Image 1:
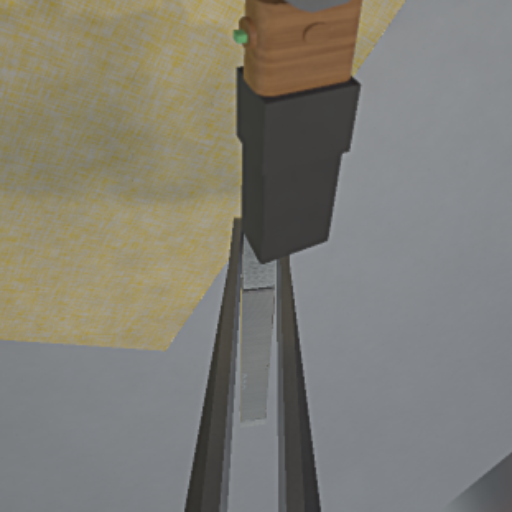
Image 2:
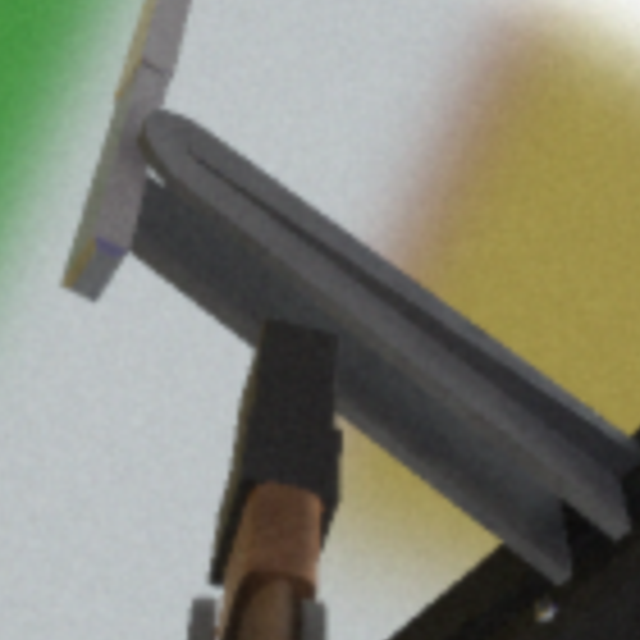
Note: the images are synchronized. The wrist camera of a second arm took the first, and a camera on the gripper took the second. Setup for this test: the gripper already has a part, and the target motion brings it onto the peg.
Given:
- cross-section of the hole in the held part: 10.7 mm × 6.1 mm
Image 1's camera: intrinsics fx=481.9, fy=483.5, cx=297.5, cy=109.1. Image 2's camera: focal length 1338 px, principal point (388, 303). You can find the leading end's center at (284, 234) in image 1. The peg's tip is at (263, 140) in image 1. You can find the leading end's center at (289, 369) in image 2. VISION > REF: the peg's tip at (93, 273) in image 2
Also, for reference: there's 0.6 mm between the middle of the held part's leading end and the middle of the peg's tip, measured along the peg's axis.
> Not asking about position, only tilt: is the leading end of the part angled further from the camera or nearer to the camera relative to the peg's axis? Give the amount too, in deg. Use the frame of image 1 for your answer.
2.9° nearer
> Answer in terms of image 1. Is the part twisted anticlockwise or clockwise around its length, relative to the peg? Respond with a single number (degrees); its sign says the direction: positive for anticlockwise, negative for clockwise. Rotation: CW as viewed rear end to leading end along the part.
17.3
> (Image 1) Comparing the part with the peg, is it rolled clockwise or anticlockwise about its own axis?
anticlockwise
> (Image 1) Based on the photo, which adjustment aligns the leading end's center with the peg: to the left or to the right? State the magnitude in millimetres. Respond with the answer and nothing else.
6.2 mm left
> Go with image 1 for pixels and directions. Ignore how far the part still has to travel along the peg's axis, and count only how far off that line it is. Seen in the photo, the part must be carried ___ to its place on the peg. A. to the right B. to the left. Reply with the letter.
B
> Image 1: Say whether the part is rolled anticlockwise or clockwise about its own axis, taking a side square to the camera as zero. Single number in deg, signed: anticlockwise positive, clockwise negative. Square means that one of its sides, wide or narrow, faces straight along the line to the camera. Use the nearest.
29.6
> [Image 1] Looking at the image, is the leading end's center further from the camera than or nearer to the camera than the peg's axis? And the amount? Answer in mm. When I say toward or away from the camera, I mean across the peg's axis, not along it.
30.6 mm nearer
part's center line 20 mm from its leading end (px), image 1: (290, 160)
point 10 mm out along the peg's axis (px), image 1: (264, 110)
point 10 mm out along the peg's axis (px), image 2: (82, 312)
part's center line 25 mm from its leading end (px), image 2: (279, 474)
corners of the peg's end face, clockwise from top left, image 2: (96, 249), (114, 258), (89, 297), (71, 288)
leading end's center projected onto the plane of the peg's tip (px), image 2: (289, 366)
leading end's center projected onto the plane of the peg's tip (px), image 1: (284, 235)
